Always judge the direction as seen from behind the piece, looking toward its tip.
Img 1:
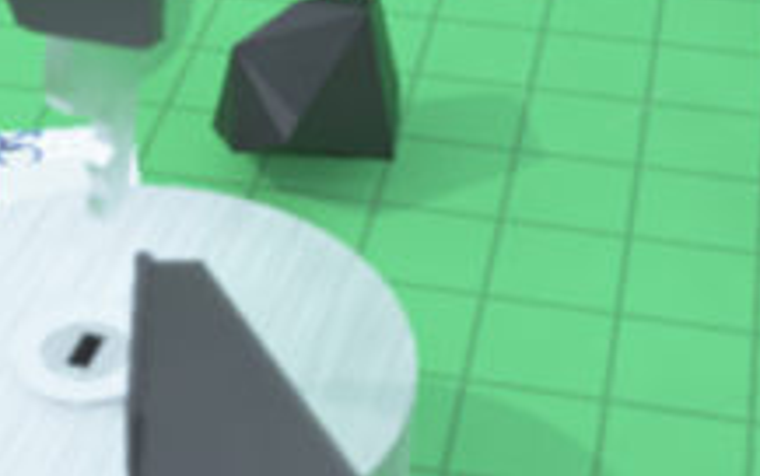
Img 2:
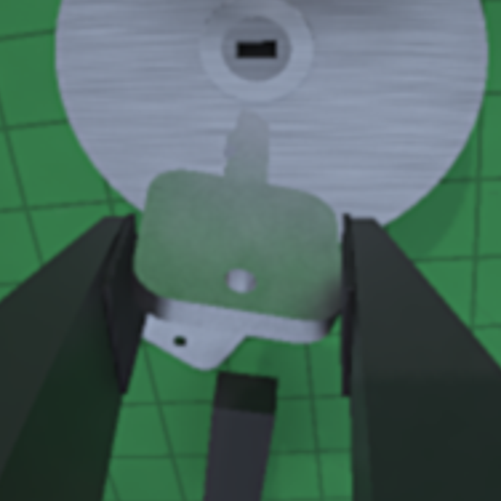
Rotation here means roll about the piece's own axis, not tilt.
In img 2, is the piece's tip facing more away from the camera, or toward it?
away
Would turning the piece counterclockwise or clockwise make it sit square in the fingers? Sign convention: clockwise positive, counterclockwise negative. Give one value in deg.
-14
